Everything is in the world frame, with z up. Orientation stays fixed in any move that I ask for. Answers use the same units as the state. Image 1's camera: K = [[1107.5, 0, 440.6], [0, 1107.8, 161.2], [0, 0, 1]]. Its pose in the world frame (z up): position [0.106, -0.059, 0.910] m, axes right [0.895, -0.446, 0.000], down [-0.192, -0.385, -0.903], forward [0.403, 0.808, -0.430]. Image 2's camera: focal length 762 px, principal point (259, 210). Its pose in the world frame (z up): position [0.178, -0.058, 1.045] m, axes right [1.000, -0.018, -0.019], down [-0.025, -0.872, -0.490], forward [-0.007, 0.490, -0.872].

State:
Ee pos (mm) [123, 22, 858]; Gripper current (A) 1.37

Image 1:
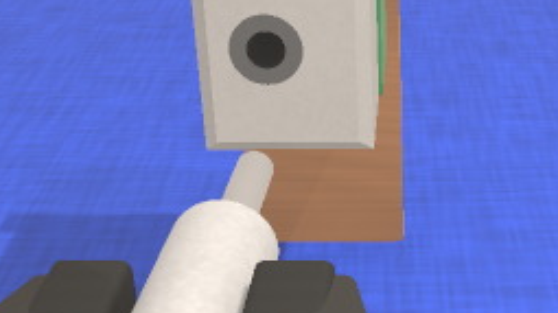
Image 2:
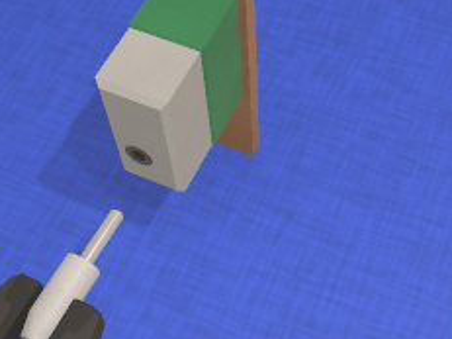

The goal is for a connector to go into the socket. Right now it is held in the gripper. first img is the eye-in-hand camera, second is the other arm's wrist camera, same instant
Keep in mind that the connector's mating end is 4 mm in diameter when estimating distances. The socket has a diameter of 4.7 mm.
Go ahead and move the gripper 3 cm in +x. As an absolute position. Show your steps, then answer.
Now at [123, 22, 858]
Move by [30, 0, 0]
x: 123 + 30 = 153
y: 22 + 0 = 22
z: 858 + 0 = 858
Answer: [153, 22, 858]
